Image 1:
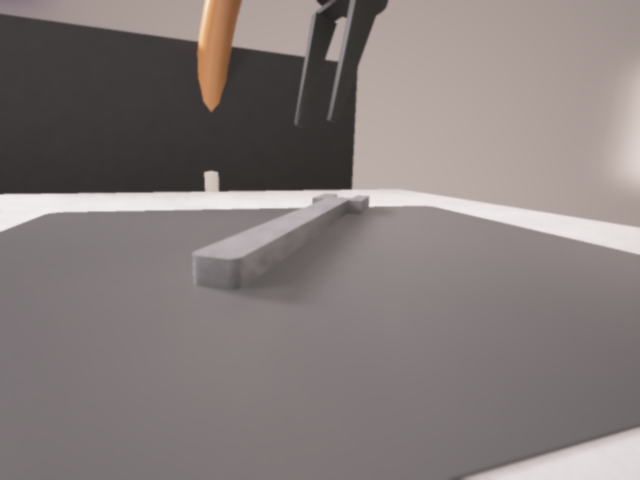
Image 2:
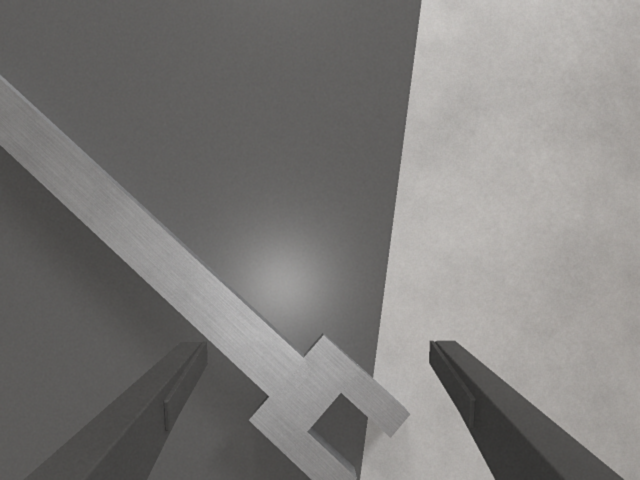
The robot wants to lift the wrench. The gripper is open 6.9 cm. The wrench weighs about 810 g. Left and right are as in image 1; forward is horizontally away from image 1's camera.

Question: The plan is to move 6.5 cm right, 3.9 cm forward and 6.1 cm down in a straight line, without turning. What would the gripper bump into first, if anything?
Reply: Nothing
